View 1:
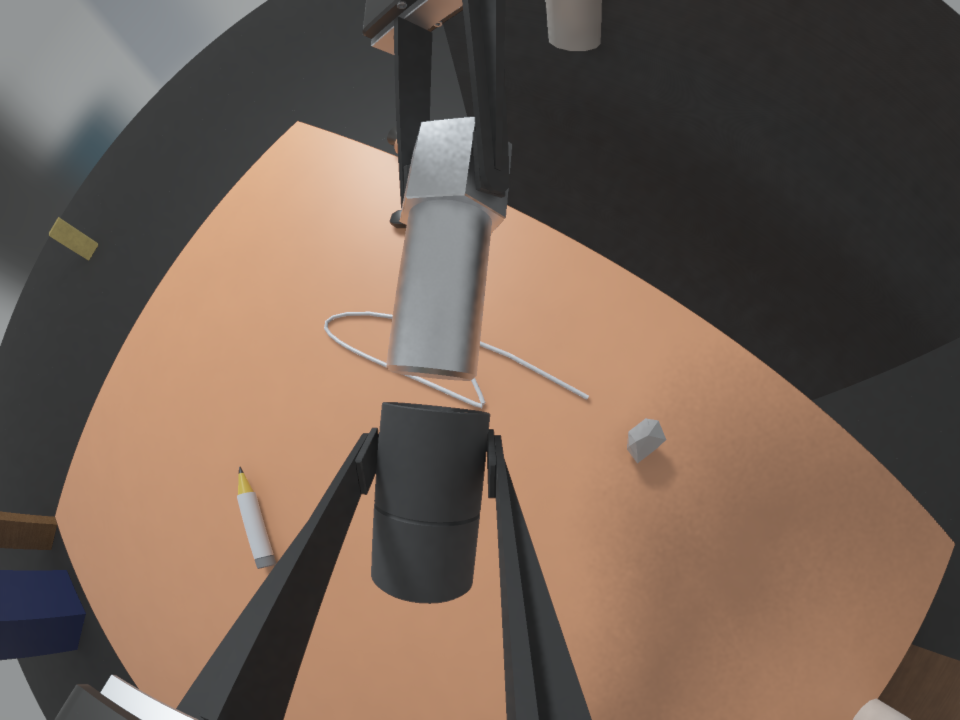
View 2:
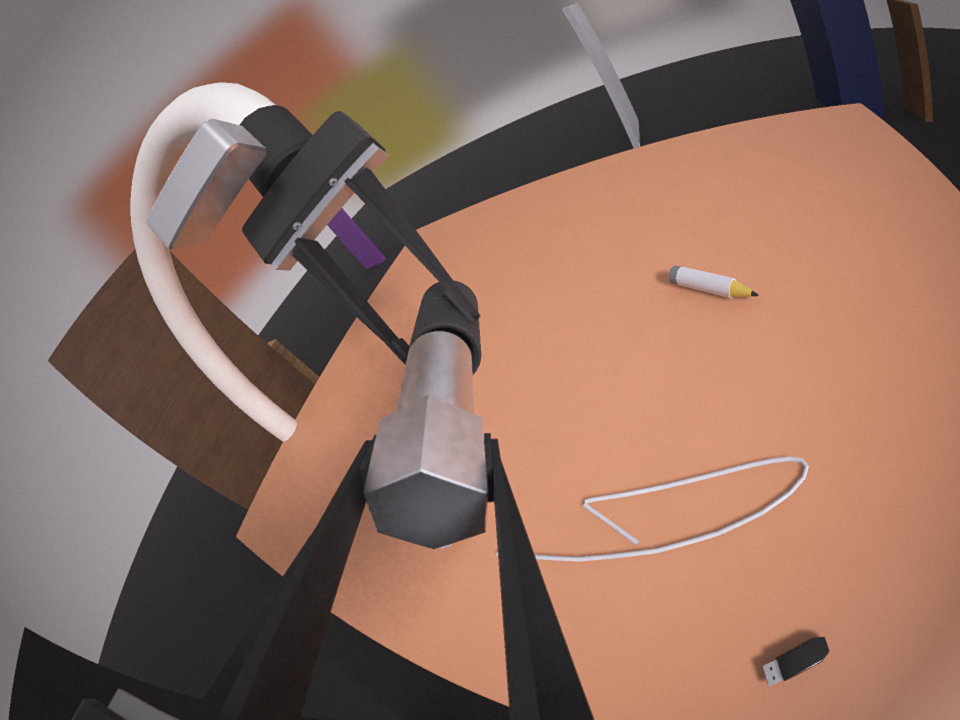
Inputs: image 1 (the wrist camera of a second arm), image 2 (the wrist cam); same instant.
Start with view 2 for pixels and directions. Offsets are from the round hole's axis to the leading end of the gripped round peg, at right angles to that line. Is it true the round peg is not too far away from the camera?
Yes
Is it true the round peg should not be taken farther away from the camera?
No
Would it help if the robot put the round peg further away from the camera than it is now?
Yes
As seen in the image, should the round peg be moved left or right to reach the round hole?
Right
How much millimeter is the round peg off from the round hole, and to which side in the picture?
2.3 mm to the left
